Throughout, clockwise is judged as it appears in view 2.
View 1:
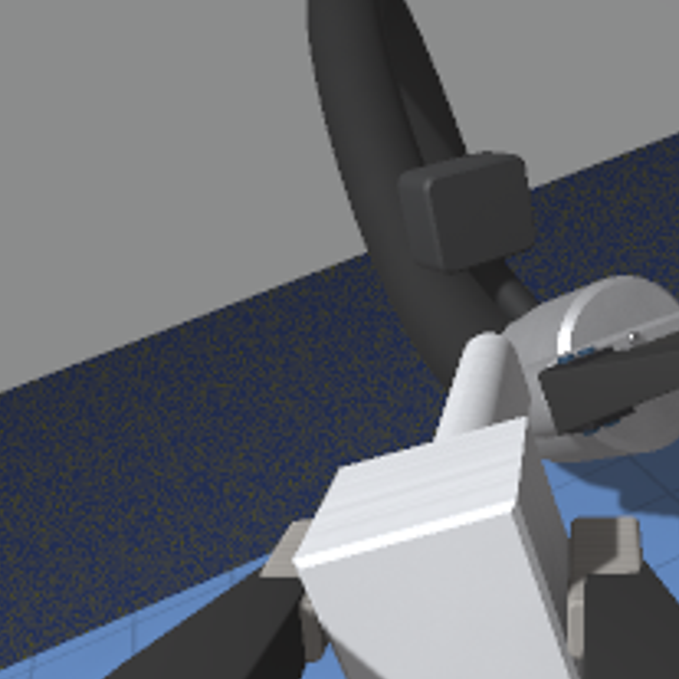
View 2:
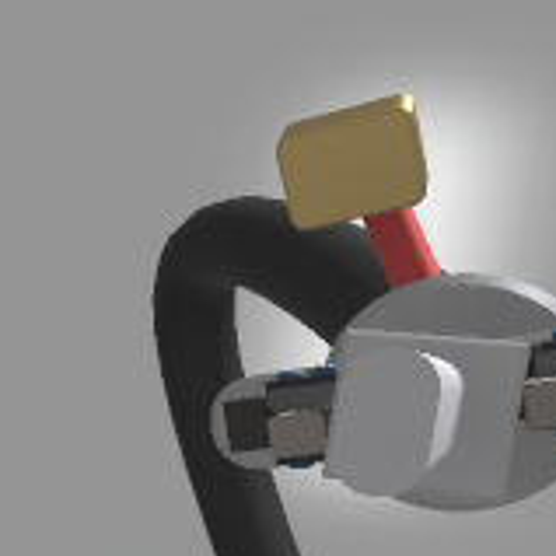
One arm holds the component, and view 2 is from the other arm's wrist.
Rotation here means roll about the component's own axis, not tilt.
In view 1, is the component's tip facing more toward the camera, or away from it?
away
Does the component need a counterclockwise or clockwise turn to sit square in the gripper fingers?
counterclockwise
